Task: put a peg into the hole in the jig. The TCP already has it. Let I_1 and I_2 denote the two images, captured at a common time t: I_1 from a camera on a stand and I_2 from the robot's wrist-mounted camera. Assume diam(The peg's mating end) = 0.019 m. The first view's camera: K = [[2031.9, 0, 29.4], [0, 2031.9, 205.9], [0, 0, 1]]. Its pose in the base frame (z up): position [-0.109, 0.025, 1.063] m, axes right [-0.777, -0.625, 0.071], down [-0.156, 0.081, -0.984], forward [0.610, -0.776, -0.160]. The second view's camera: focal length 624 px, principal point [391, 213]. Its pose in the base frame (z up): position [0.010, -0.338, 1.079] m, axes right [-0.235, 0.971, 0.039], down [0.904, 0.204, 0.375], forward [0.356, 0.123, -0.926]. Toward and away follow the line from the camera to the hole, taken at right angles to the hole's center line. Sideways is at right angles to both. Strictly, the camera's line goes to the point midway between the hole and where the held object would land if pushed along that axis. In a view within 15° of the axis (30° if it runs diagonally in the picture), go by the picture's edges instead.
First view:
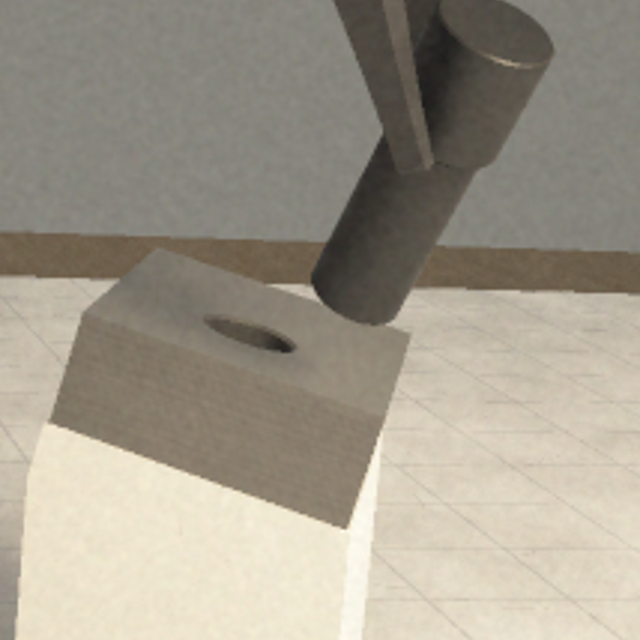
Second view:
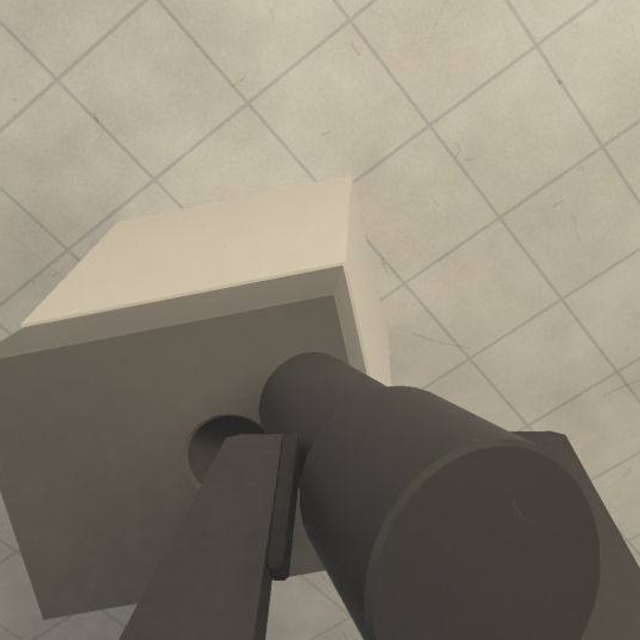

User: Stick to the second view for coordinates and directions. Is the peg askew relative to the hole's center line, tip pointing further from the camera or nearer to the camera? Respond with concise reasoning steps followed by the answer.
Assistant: Tip at [311, 404]
50 mm back along its center line: [418, 506]
If it were straight, that would be at [249, 628]
The difference has a component of 140.1 px nearer to the camera
At about 8.37 px/mm, that's 140.1 / 8.37 = 16.7 mm
Its back end leans asin(16.7 / 50) = 20° that way, so its tip points further from the camera
So: Further

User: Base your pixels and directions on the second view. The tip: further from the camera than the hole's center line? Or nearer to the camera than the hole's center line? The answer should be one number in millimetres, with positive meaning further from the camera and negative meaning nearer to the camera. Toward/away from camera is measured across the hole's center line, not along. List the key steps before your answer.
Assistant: The second view: tip at [311, 404], hole at [231, 459]
The first view: tip at [355, 292], hole at [250, 332]
Let g be the gap along the axis, d the offset away from the second view's camera, and s the offset to the right in the second view
s ≈ 11.1 mm
In the second view it looks -13.6 mm out along the axis: 0.56 g + 0.83 d - 0.05 s = -13.6
In the first view it looks 14.3 mm out along the axis: 0.97 g + 0.14 d - 0.19 s = 14.3
Solving: g = 21.3 mm, d = -30.1 mm
So: -30.1

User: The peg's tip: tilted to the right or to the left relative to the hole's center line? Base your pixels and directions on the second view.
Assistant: Left
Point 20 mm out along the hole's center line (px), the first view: [278, 246]
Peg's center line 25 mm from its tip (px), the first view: [405, 198]
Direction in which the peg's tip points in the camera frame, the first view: [-0.29, 0.75, 0.59]
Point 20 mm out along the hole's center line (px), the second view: [204, 517]
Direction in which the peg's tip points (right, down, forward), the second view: [-0.35, 0.06, 0.93]
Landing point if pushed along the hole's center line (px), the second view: [323, 358]
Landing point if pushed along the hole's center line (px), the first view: [322, 389]
